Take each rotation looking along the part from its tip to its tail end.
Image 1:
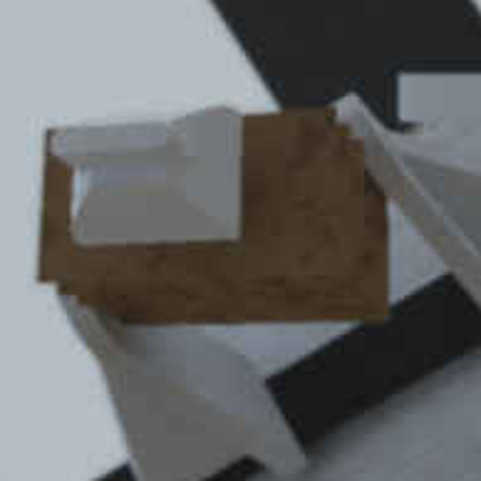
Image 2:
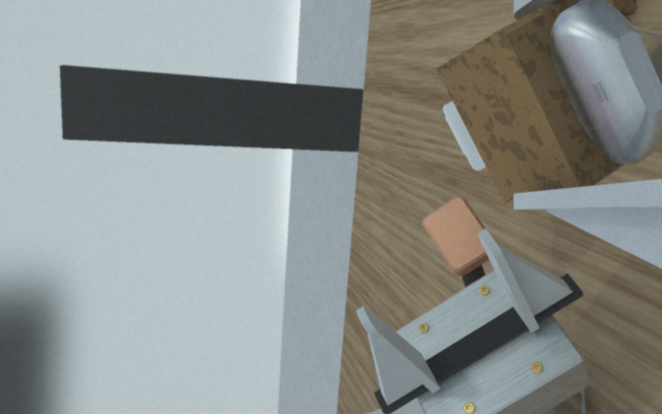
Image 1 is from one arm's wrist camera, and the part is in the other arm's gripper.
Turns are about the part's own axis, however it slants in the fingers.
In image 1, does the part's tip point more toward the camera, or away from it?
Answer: Toward
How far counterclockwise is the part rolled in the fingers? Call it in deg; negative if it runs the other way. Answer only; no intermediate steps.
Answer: -30
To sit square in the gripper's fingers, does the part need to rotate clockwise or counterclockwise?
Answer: Counterclockwise
